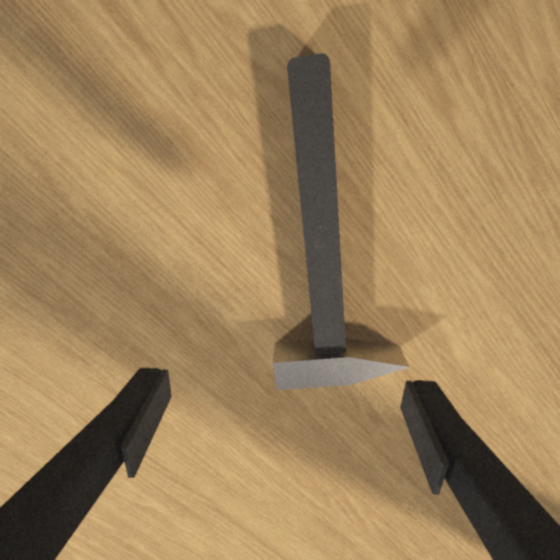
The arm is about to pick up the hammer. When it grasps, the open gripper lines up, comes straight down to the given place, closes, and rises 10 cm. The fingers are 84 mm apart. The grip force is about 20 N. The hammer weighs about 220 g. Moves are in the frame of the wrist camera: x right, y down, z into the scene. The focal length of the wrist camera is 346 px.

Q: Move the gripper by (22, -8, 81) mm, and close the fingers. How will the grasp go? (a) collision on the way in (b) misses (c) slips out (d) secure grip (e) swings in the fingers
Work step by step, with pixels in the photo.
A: Open fingertips: (249, 329) and (390, 335)
Their height above the table: 7 mm
Way in: clear.
The fingers overlap it by 8 mm from their tips.
Width at the pads: 20 mm
Once gripped, the pads press on it head-on.
Weight: about 220 g
Center of mass: (325, 349), 10 mm horizontally from the middle of where it's gripped
The pads can hold that.
Answer: d

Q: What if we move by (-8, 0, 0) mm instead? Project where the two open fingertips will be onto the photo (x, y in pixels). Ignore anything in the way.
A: (148, 382) and (379, 393)

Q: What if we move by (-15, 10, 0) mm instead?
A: (128, 410) and (359, 421)

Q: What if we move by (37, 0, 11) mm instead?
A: (272, 375) and (487, 385)

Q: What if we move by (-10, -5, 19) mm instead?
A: (161, 356) and (362, 365)
